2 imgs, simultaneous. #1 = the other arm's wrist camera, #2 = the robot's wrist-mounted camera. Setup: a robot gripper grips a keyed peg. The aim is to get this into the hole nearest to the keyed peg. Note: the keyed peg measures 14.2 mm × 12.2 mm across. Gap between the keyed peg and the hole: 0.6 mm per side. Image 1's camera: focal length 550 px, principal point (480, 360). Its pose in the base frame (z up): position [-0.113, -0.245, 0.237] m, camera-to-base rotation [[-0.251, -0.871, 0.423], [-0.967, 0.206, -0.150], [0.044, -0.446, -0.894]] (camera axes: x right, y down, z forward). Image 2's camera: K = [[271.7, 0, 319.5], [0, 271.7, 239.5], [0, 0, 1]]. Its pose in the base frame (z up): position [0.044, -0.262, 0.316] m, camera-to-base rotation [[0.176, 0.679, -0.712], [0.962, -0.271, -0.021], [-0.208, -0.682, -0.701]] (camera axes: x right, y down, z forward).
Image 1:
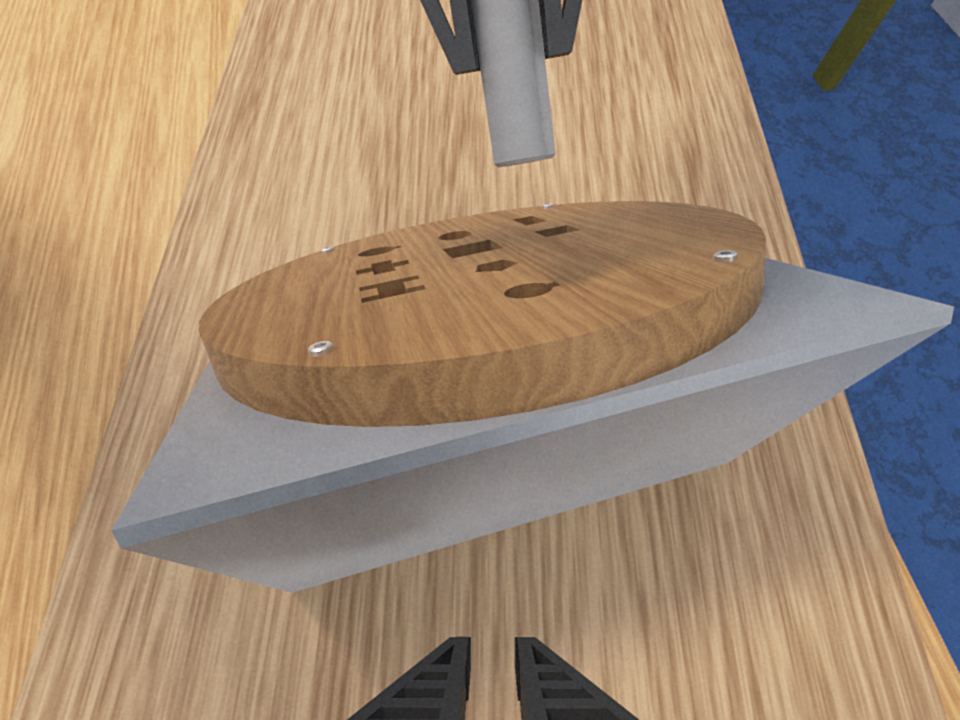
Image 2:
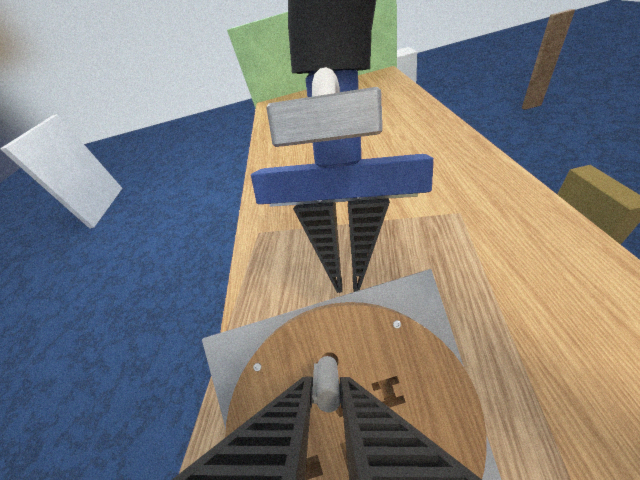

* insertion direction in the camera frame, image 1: [0.15, 0.91, 0.39]
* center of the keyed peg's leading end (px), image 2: (327, 365)
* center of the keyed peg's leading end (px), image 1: (520, 163)

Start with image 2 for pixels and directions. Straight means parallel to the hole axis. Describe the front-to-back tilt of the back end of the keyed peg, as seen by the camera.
Leaning away from the camera

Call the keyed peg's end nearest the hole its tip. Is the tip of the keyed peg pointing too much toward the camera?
Yes

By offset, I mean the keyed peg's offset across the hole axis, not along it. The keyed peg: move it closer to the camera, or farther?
Farther

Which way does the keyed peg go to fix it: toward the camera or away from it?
Away from the camera, 10.1 mm.
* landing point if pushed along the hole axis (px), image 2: (326, 347)
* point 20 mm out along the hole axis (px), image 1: (519, 216)
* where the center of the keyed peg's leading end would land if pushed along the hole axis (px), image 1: (536, 300)

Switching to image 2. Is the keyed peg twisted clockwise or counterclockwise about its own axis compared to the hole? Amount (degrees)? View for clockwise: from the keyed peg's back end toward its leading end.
clockwise, 17°

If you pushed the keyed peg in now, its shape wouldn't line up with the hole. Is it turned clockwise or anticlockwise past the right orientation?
It's turned clockwise past it.
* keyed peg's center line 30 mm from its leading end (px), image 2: (328, 394)
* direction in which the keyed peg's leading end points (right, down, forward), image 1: [0.16, 0.94, 0.29]

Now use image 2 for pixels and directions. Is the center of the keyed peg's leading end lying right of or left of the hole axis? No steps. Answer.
left

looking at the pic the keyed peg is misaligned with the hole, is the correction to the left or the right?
to the right
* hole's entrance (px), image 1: (528, 290)
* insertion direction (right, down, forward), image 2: [0.02, 0.07, 1.00]
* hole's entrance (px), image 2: (329, 361)
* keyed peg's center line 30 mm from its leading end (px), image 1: (501, 17)

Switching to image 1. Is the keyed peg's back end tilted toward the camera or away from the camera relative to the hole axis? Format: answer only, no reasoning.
away

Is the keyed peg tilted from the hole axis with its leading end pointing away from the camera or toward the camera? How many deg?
toward, 6°
